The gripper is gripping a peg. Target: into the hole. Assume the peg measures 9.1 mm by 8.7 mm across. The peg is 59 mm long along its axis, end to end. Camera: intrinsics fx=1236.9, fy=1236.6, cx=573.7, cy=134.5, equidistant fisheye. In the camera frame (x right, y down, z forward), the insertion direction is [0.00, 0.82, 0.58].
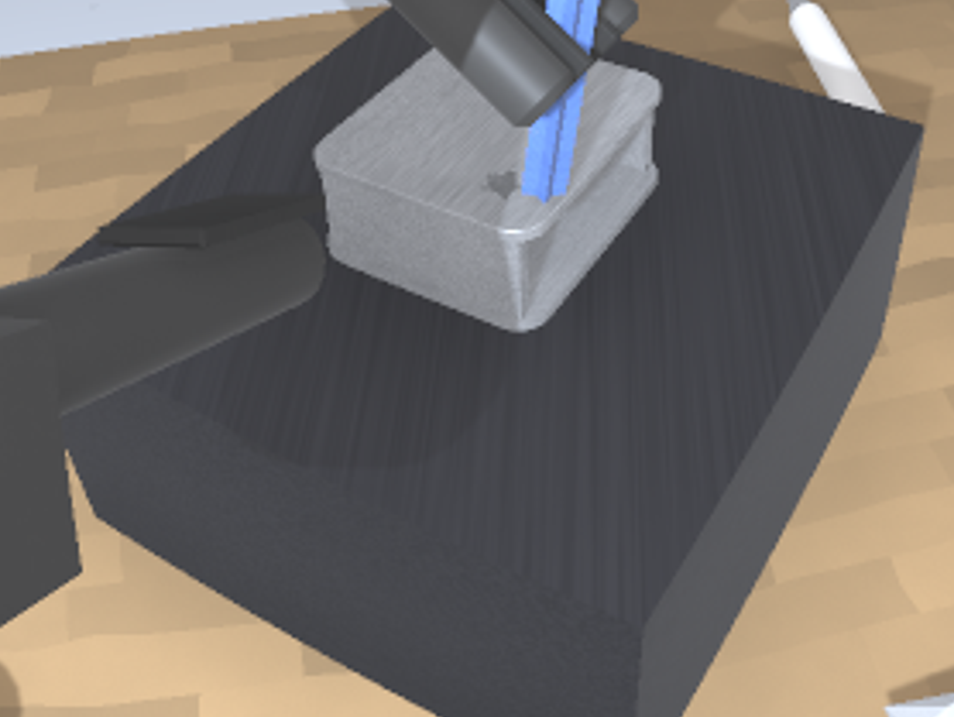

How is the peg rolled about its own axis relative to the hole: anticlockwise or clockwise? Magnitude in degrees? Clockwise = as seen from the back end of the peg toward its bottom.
Unclear from this view: somewhere between 15° clockwise and 16° anticlockwise. A closer look or another angle would help.

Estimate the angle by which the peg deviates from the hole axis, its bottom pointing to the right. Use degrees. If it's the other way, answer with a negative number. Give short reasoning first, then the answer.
Bottom at (542, 188)
30 mm back along its center line: (560, 74)
If it were straight, that would be at (540, 63)
The difference has a component of 19.2 px to the right
At about 5.31 px/mm, that's 19.2 / 5.31 = 3.6 mm
Its back end leans asin(3.6 / 30) = 7° that way, so its bottom points to the left
=> -7

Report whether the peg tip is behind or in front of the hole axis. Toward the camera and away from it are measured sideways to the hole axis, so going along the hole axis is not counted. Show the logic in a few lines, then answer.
Bottom at (542, 188), hole at (503, 183)
Gap along the axis ≈ 2.0 mm
Pushed straight in, it lands at (543, 195)
Its miss has a component of 14.0 px toward the viewer
Scale that way ≈ 2.98 px/mm
Offset = 14.0 / 2.98 = 4.7 mm
=> In front

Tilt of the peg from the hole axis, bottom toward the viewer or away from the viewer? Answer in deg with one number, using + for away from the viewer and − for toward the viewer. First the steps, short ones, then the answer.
Bottom at (542, 188)
30 mm back along its center line: (560, 74)
If it were straight, that would be at (540, 63)
The difference has a component of 9.8 px toward the viewer
At about 2.83 px/mm, that's 9.8 / 2.83 = 3.5 mm
Its back end leans asin(3.5 / 30) = 7° that way, so its bottom points away from the viewer
=> 7
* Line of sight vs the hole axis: 53°
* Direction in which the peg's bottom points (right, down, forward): [-0.13, 0.74, 0.66]
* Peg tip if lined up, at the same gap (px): (503, 175)
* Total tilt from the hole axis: 10°
